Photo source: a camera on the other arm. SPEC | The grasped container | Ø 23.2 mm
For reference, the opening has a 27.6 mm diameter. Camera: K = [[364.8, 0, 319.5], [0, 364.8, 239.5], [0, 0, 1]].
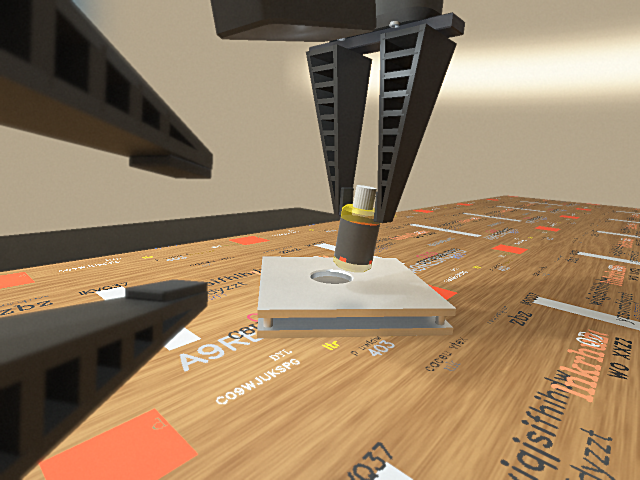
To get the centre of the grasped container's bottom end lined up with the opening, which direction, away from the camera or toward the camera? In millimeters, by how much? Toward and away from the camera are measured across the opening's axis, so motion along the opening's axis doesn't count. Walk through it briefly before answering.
Bottom at (351,266), opening at (331,276)
Gap along the axis ≈ 13.4 mm
Pushed straight in, it lands at (350,287)
Its miss has a component of 10.0 px toward the camera
Scale that way ≈ 0.52 px/mm
Offset = 10.0 / 0.52 = 19.2 mm
Answer: Away, 19.2 mm
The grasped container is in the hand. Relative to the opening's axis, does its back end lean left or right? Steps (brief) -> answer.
Bottom at (351,266)
30 mm back along its center line: (360,218)
If it were straight, that would be at (355,217)
The difference has a component of 5.7 px right
At about 1.73 px/mm, that's 5.7 / 1.73 = 3.3 mm
Its back end leans asin(3.3 / 30) = 6° that way, so its bottom points left
Answer: Right
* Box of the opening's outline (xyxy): [310, 269, 352, 283]
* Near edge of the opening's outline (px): (330,283)
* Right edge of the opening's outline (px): (352,277)
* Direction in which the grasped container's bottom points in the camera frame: [-0.15, 0.95, 0.26]
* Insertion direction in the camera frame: [-0.05, 0.97, 0.22]
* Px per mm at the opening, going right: 1.5
